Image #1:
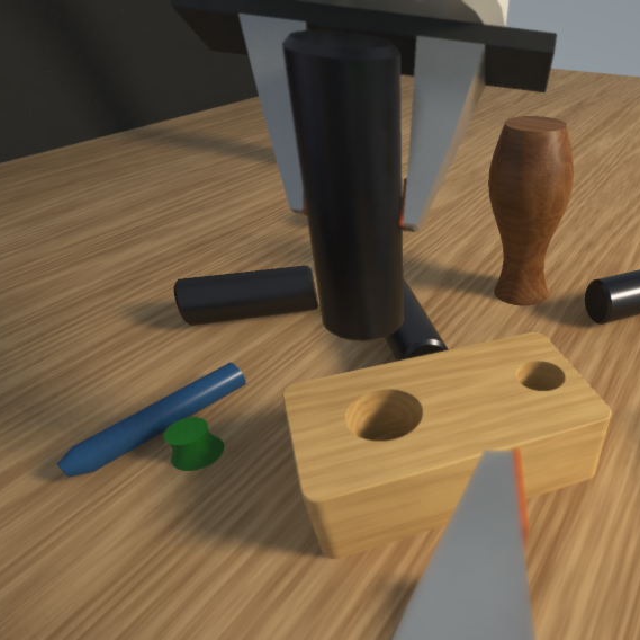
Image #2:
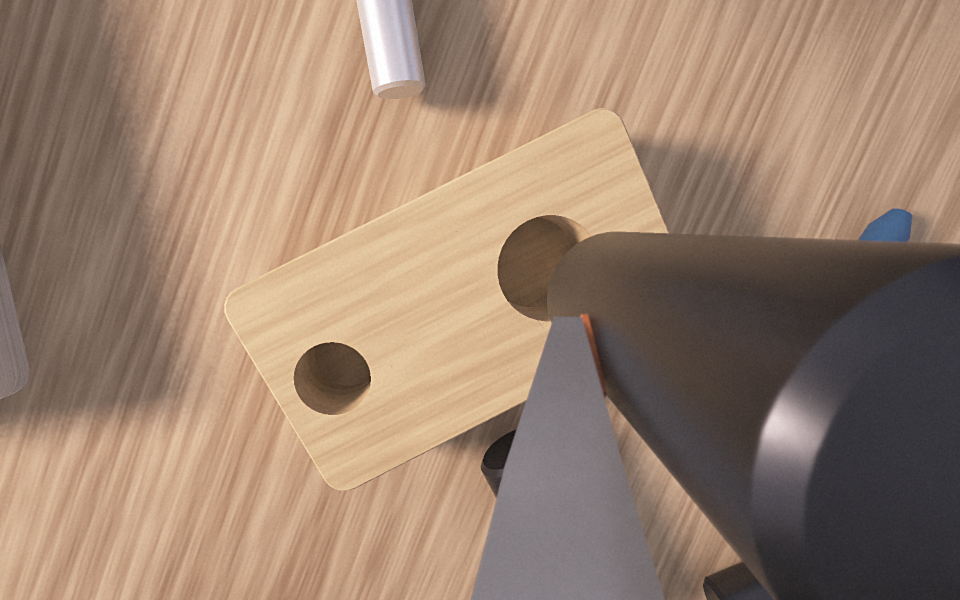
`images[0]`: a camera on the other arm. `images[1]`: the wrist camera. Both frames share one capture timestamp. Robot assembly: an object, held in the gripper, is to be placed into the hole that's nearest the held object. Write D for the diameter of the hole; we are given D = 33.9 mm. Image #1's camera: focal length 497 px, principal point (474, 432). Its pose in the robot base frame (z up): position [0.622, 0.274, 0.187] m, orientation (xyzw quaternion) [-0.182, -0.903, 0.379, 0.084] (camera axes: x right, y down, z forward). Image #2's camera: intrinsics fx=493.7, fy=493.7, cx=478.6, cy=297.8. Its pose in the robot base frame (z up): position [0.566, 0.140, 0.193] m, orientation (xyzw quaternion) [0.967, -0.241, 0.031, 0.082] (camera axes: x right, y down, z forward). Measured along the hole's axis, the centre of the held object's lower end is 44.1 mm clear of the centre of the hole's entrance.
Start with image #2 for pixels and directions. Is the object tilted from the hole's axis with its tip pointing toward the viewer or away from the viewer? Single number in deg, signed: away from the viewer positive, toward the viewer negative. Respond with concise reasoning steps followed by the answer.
Tip at (610, 297)
50 mm back along its center line: (720, 351)
If it were straight, that would be at (748, 350)
The difference has a component of 24.5 px toward the viewer
At about 6.99 px/mm, that's 24.5 / 6.99 = 3.5 mm
Its tail end leans asin(3.5 / 50) = 4° that way, so its tip points away from the viewer
Final answer: 4
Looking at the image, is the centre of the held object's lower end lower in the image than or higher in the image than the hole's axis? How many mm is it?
Lower, 1.4 mm
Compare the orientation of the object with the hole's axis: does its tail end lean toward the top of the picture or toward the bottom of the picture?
Down
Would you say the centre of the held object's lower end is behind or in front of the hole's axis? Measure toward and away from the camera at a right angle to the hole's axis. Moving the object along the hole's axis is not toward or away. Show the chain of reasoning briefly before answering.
Image #2: tip at (610, 297), hole at (550, 269)
Image #1: tip at (363, 322), hole at (384, 413)
Let g be the gap along the axis, d the offset away from image #2's camera, and s the offset downward in image #2
s ≈ 1.4 mm
In image #2 it looks 15.3 mm out along the axis: 0.25 g + 0.97 d - 0.02 s = 15.3
In image #1 it looks 35.5 mm out along the axis: 0.75 g + 0.41 d + 0.52 s = 35.5
Solving: g = 43.9 mm, d = 4.5 mm
Final answer: Behind
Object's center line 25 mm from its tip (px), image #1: (358, 259)
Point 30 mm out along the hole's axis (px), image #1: (375, 357)
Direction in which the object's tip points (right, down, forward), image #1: [-0.09, 0.71, 0.70]
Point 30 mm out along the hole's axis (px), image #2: (578, 278)
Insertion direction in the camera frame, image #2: [-0.10, -0.14, 0.98]
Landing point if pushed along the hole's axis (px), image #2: (560, 277)
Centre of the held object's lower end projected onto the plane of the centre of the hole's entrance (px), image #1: (377, 409)
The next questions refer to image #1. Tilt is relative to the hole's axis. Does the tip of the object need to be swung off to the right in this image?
Yes.
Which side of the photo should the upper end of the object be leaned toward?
The left.
